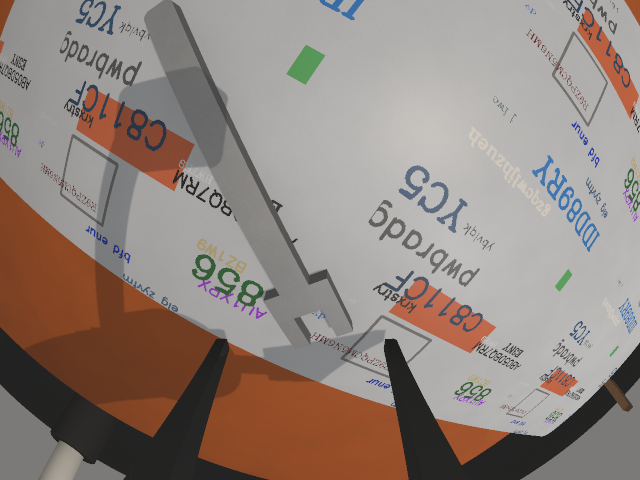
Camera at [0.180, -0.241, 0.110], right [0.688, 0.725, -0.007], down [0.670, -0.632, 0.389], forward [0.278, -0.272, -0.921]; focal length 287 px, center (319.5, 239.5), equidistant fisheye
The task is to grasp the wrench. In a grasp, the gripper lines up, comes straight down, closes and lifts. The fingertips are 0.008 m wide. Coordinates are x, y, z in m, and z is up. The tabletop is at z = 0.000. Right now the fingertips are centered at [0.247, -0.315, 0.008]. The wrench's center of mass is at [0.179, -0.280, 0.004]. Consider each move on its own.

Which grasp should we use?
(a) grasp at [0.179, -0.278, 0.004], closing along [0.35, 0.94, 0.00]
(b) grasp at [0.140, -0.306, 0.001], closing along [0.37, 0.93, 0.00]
(a)

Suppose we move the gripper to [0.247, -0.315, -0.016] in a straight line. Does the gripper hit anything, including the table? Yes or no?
Yes

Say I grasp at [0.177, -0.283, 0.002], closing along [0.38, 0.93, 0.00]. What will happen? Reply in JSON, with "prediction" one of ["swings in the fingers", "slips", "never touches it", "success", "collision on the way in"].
{"prediction": "success"}

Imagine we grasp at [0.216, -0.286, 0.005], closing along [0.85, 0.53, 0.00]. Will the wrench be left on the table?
Yes

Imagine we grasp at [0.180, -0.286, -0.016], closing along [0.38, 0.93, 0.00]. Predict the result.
A finger hits the table on the way in.

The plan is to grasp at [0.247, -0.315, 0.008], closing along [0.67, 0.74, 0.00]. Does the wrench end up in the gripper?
No

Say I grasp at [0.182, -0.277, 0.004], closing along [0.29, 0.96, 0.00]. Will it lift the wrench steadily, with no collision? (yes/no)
yes

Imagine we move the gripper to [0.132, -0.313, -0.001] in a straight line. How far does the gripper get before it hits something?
About 0.031 m

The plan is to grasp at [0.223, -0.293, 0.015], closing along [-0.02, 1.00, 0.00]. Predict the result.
The fingers miss it, and close on air.

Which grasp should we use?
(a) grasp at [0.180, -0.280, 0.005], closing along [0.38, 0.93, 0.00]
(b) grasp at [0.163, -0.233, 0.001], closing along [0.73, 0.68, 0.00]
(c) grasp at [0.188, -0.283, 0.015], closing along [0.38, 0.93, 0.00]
(a)
